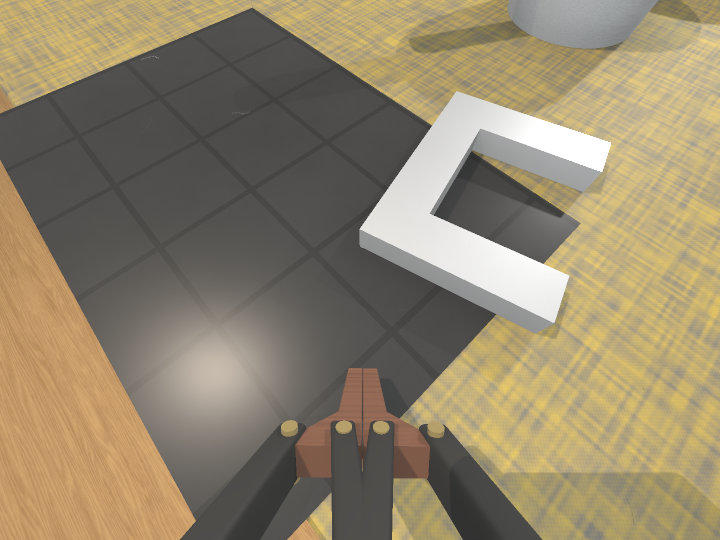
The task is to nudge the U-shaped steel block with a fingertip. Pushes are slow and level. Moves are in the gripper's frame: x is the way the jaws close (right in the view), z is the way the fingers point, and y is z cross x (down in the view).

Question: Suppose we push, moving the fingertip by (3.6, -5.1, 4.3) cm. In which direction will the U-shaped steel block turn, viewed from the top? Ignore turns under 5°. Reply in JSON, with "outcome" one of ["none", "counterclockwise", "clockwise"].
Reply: {"outcome": "none"}

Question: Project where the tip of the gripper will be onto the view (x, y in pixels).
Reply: (436, 236)

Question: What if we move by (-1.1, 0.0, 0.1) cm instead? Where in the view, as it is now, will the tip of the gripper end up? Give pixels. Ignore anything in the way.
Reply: (335, 378)

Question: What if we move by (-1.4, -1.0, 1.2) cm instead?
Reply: (329, 342)

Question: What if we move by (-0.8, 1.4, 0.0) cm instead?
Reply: (343, 410)
